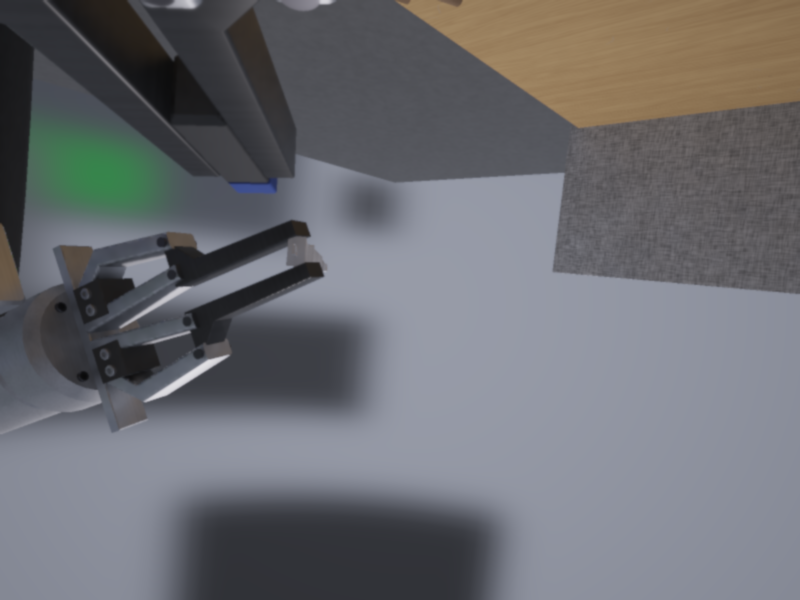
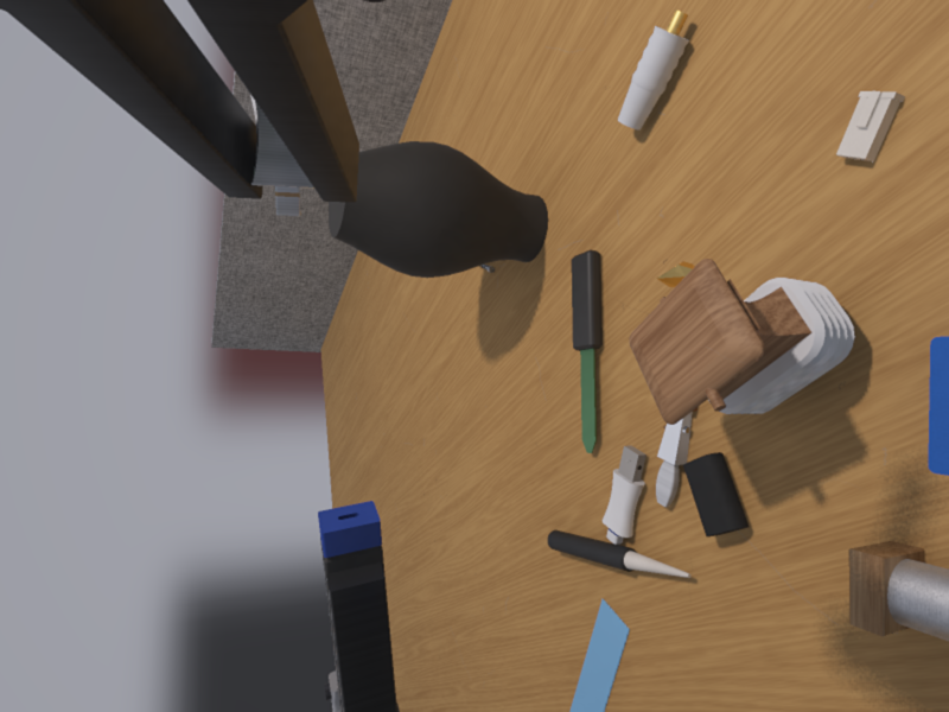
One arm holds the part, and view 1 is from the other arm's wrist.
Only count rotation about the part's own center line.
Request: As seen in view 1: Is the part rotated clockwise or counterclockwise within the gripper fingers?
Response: clockwise
